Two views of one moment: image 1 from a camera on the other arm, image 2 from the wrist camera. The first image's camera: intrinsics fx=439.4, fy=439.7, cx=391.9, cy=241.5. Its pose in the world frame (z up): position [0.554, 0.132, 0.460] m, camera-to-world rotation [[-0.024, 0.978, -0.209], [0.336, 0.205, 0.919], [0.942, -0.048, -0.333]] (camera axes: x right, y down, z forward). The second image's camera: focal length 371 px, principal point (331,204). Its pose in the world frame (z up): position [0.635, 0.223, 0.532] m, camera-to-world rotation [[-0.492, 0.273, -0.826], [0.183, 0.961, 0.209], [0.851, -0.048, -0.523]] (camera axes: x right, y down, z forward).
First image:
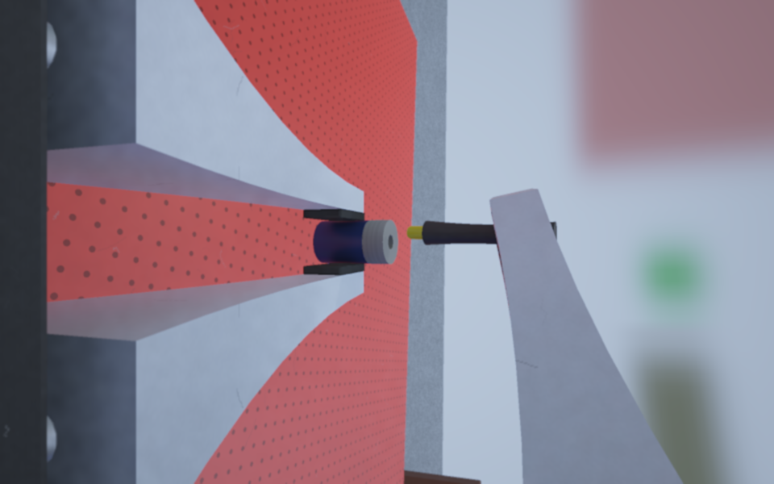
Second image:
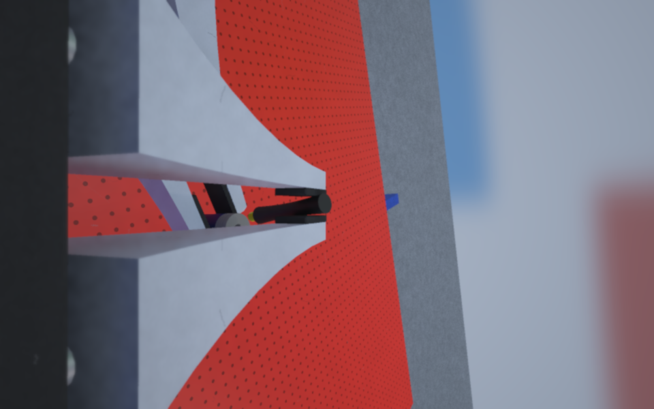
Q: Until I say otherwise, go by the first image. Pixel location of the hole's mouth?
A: (390,242)
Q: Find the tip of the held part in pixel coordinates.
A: (409,232)
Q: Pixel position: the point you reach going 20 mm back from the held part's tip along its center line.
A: (473,233)
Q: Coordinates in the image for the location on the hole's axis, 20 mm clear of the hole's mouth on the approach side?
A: (453,242)
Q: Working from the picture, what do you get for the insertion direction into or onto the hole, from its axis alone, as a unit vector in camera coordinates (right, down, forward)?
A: [-0.94, 0.00, 0.34]
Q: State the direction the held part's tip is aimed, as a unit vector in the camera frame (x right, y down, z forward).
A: [-0.89, -0.03, 0.46]
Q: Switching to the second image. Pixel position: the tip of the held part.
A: (251,216)
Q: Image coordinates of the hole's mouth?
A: (238,229)
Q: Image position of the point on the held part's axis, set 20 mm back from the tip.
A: (283,211)
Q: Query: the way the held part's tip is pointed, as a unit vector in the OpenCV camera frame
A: [-0.77, 0.14, 0.63]
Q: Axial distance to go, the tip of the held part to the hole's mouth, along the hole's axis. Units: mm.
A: 7.5 mm
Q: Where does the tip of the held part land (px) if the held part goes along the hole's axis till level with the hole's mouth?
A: (238,217)
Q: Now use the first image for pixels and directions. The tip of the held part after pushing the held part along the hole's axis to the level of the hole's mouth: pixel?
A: (385,232)
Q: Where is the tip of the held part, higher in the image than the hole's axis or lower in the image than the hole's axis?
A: Higher
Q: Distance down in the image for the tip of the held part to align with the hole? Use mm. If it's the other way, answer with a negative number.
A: 2.9
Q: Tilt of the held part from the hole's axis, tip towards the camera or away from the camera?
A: Away
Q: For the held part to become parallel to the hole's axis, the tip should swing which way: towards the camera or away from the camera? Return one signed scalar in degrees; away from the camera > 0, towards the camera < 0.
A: -8
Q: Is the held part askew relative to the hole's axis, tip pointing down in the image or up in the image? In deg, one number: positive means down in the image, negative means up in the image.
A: -2
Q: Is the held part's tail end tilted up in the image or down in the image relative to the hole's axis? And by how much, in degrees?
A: 2° down
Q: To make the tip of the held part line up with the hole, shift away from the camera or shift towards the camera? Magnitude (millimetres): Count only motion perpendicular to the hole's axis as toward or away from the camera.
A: 4.4 mm away
